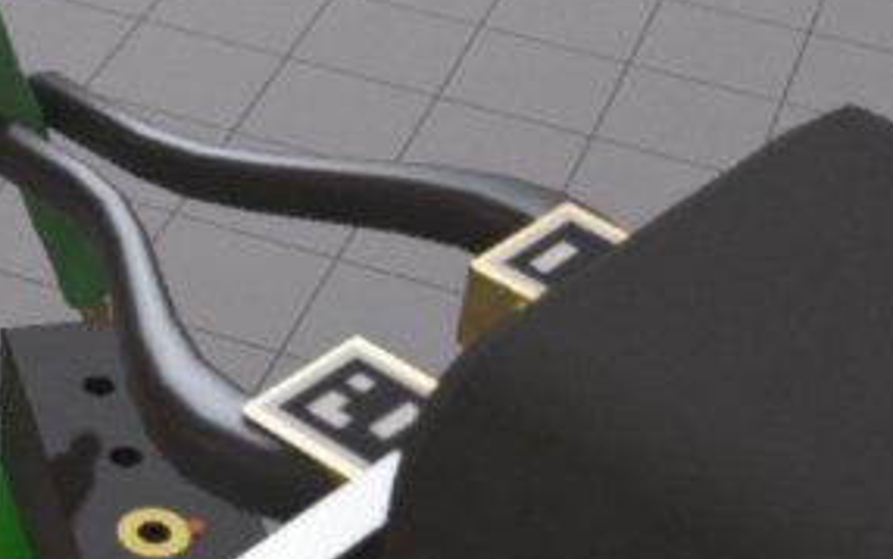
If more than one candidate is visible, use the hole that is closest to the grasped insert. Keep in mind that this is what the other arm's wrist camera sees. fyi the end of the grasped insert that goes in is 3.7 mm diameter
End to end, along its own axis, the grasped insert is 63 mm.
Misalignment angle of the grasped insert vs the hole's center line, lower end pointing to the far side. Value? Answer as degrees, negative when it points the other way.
5

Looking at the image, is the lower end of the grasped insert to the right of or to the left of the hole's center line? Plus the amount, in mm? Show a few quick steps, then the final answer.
Lower end at x=100, y=323, hole at x=98, y=385
Gap along the axis ≈ 8.6 mm
Pushed straight in, it lands at x=96, y=380
Its miss has a component of 3.1 px left
Scale that way ≈ 8.05 px/mm
Offset = 3.1 / 8.05 = 0.4 mm
Final answer: 0.4 mm left

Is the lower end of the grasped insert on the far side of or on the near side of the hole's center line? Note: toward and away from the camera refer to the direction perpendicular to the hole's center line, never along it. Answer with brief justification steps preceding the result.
Lower end at x=100, y=323, hole at x=98, y=385
Gap along the axis ≈ 8.6 mm
Pushed straight in, it lands at x=96, y=380
Its miss has a component of 5.5 px to the far side
Scale that way ≈ 4.9 px/mm
Offset = 5.5 / 4.9 = 1.1 mm
Final answer: Far side

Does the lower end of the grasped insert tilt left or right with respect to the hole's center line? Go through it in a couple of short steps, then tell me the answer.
Lower end at x=100, y=323
30 mm back along its center line: x=19, y=128
If it were straight, that would be at x=116, y=107
The difference has a component of 95.2 px left
At about 8.85 px/mm, that's 95.2 / 8.85 = 10.8 mm
Its upper end leans asin(10.8 / 30) = 21° that way, so its lower end points right
Final answer: Right
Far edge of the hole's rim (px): x=99, y=375
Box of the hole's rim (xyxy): [82, 375, 115, 396]
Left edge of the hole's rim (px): x=82, y=384
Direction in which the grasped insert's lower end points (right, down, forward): [0.30, 0.64, 0.70]
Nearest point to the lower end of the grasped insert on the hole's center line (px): x=103, y=329
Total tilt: 22°
